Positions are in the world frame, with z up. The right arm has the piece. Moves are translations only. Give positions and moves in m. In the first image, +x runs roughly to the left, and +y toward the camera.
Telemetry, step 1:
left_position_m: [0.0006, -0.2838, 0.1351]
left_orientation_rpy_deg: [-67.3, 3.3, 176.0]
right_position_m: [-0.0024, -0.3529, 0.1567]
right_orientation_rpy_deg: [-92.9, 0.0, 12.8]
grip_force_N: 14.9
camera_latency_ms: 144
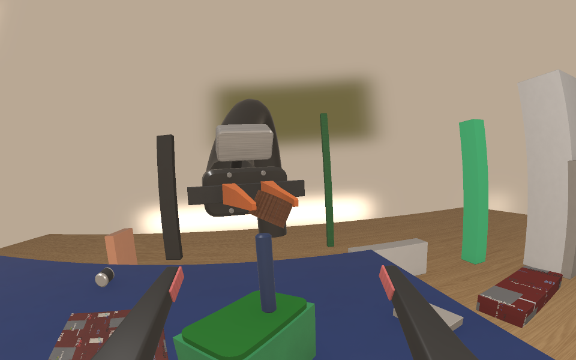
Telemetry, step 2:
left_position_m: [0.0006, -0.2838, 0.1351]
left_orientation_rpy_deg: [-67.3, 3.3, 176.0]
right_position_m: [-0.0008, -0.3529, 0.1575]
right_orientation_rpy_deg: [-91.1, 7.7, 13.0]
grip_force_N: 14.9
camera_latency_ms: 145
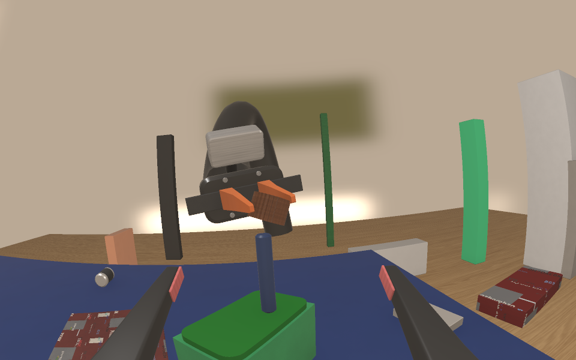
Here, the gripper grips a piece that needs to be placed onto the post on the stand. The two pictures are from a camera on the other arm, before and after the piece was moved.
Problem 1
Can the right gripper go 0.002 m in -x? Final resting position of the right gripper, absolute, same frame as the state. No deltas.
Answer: [-0.0028, -0.3529, 0.1575]
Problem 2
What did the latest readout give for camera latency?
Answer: 145 ms
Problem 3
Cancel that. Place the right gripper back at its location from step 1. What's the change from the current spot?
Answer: [-0.0016, 0.0000, -0.0008]
